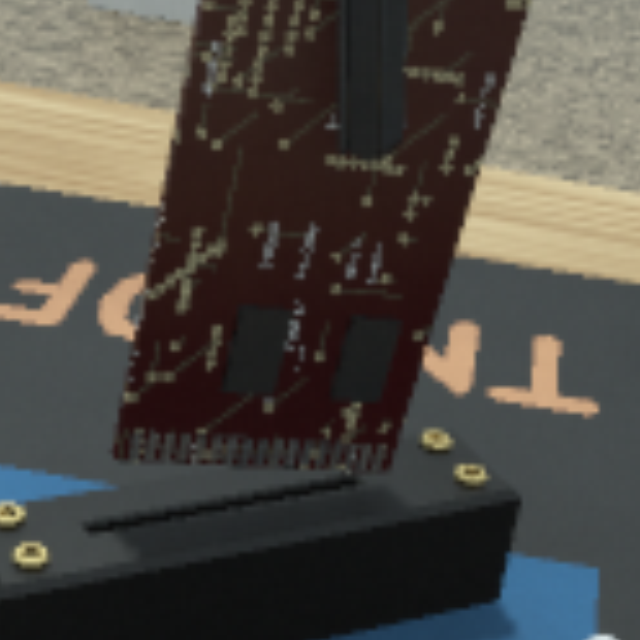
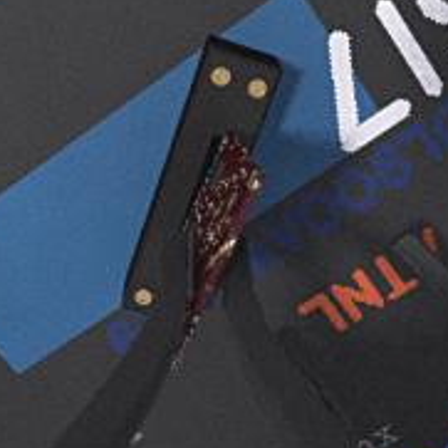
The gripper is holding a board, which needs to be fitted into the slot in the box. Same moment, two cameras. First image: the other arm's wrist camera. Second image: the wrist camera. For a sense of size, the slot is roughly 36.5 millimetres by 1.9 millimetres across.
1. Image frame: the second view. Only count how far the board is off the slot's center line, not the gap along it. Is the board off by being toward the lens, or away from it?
Toward the lens, 2.9 mm.

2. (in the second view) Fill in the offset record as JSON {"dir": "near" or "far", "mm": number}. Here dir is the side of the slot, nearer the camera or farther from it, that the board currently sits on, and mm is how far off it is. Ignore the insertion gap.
{"dir": "near", "mm": 2.9}

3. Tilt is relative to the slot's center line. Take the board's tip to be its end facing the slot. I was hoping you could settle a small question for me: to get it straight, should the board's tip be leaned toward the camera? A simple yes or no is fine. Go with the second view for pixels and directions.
Yes

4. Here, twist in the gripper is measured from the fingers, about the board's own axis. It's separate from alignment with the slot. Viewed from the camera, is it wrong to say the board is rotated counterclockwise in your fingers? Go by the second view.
Yes

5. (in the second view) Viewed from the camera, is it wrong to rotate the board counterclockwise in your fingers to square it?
No

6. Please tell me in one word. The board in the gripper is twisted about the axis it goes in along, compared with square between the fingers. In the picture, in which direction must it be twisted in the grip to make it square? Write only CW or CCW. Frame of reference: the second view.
CCW

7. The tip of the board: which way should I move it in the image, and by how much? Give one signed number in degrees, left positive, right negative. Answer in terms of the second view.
-1.9°

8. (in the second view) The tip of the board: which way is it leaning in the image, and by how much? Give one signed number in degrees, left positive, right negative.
1.9°

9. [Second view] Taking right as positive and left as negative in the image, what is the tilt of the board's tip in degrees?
-1.9°

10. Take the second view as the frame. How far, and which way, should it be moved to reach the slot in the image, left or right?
1.3 mm left

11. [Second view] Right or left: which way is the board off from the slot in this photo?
It's off to the right.

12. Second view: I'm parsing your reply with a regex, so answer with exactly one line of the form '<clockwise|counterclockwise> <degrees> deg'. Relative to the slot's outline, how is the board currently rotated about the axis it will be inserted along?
clockwise 6.0 deg
